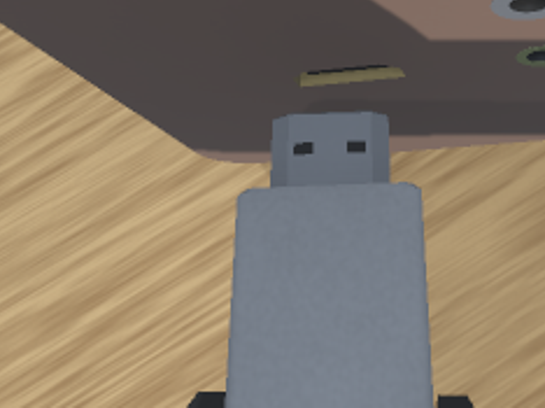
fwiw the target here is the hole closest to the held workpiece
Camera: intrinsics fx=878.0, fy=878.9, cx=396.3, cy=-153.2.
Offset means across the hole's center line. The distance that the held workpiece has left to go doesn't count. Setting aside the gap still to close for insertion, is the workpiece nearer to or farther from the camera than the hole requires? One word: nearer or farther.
nearer

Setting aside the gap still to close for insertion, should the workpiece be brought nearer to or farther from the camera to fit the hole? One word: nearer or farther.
farther

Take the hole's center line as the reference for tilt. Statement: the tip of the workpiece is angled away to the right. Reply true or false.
false

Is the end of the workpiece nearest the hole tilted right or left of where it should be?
left

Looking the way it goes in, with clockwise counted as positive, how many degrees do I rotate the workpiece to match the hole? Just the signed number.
-15

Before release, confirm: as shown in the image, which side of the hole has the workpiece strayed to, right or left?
Left
